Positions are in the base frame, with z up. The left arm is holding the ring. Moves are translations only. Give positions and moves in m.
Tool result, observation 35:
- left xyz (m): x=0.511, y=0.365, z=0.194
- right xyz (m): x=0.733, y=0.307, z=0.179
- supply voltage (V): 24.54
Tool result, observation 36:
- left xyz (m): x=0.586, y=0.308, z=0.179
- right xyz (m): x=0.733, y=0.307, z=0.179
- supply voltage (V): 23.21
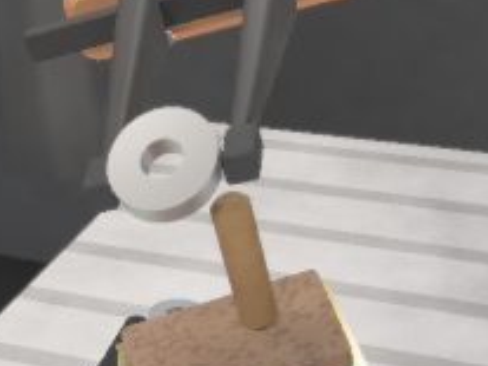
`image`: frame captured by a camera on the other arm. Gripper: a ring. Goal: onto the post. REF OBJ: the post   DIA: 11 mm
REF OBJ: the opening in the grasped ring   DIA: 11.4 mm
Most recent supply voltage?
23.21 V
